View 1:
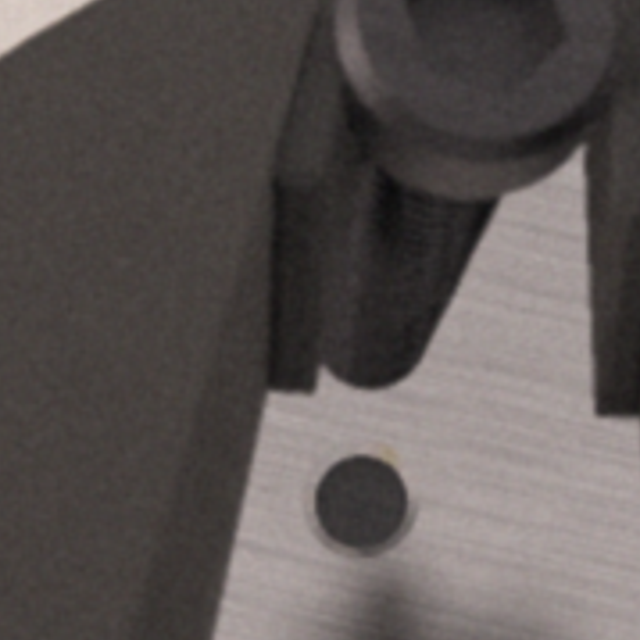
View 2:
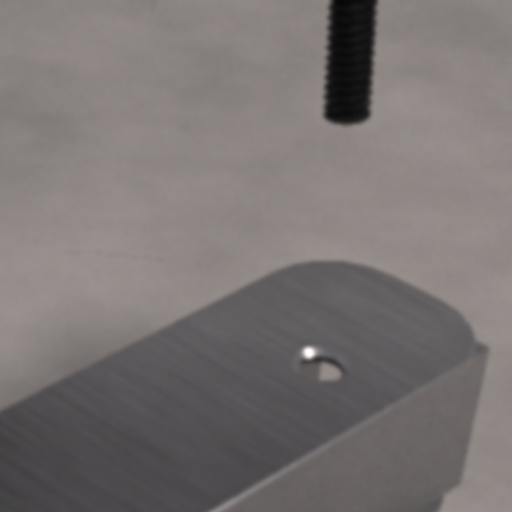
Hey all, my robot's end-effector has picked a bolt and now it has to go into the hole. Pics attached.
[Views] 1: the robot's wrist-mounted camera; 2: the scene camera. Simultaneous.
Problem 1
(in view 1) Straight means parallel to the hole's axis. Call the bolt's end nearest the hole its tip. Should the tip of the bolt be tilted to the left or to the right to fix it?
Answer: The tip should be tilted to the right.

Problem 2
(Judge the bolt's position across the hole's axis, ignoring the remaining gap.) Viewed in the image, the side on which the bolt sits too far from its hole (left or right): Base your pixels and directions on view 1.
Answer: Right

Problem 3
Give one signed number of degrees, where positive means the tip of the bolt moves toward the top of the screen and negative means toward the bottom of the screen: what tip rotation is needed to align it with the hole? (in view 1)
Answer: -3

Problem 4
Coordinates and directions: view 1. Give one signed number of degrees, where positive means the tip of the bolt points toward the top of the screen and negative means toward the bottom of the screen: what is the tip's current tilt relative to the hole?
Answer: 3

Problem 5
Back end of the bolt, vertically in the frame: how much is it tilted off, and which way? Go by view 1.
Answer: 3°, down
